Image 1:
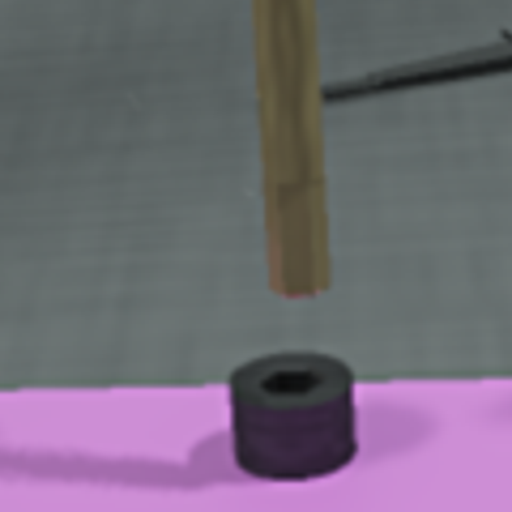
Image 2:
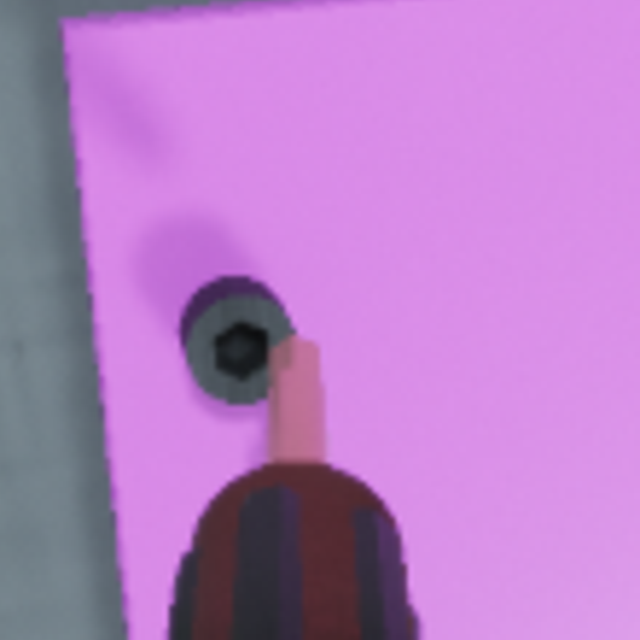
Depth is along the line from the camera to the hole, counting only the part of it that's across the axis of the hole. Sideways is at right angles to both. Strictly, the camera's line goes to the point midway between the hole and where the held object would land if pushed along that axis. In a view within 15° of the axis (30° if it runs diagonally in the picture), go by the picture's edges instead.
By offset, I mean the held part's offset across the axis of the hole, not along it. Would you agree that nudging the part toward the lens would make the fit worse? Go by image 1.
Yes
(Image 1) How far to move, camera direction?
4.1 mm away from the camera.
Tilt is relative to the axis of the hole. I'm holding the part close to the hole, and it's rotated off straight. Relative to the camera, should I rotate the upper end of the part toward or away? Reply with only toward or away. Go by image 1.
toward
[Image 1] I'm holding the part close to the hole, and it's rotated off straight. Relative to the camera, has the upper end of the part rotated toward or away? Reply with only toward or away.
away
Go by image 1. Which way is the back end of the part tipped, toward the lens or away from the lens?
Away from the lens
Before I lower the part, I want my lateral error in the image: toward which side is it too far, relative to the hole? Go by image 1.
The right.
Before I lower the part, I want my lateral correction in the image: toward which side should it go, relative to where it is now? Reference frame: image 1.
The left.
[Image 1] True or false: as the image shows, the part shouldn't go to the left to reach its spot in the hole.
False
